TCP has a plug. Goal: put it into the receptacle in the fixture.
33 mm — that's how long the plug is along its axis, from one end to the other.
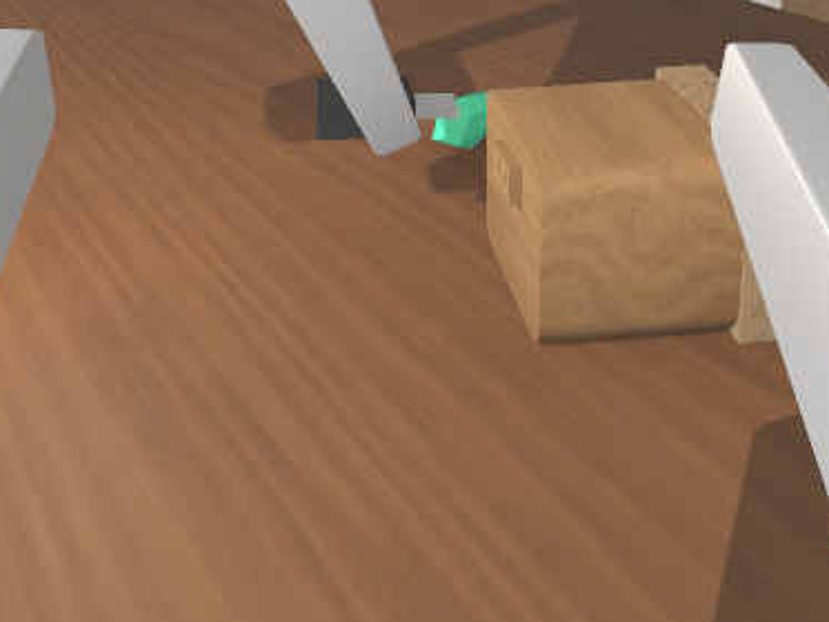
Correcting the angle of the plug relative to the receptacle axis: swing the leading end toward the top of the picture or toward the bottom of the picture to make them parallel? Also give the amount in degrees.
Up, 3°
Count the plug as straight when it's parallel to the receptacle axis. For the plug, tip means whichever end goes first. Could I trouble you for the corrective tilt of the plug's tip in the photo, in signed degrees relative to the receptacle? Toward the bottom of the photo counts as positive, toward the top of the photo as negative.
-3°
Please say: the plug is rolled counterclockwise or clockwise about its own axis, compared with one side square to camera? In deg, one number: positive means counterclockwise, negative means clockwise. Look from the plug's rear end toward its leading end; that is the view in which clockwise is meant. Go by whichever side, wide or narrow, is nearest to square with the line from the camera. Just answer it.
-21
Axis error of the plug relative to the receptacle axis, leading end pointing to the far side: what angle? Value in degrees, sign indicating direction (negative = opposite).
-2
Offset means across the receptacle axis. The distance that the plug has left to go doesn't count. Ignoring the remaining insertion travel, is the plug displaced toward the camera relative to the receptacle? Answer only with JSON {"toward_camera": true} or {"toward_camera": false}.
{"toward_camera": false}
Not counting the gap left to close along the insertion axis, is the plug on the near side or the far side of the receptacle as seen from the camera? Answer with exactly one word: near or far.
far
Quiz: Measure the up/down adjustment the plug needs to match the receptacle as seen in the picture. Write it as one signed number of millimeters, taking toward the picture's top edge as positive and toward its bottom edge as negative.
-15.3 mm
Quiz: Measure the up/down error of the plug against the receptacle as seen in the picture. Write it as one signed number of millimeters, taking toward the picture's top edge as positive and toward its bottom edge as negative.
+15.3 mm
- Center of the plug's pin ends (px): (456, 105)
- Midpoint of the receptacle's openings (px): (500, 172)
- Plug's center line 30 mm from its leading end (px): (329, 108)
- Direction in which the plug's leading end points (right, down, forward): [1.00, -0.02, 0.04]
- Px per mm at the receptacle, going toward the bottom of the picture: 4.9
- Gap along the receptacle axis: 0.24 cm
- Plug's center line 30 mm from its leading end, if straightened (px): (330, 113)
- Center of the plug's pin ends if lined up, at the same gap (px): (489, 172)
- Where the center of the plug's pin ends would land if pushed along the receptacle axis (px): (465, 104)
